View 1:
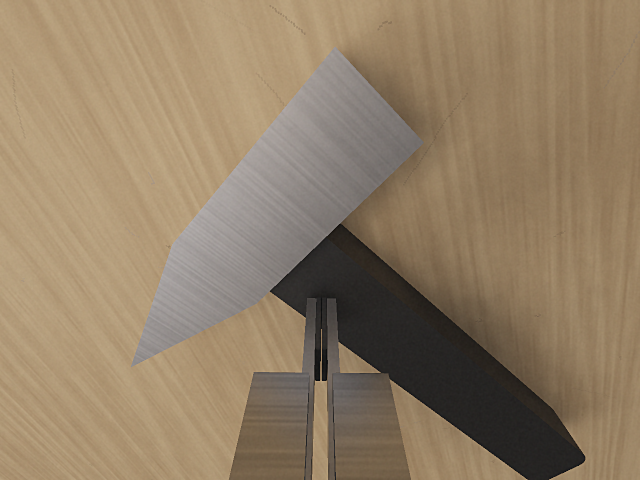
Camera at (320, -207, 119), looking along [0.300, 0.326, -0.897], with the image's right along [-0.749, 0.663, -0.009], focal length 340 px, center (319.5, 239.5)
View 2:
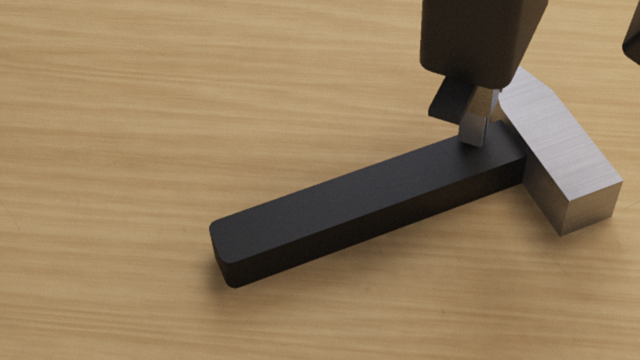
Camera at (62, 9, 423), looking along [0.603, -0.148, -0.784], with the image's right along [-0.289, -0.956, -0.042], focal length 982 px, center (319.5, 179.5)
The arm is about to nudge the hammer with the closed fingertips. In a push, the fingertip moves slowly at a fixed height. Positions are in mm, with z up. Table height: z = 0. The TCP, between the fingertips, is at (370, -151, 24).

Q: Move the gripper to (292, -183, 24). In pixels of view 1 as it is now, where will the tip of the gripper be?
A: (469, 67)

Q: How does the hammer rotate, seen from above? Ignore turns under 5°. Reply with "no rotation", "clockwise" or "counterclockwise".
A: no rotation
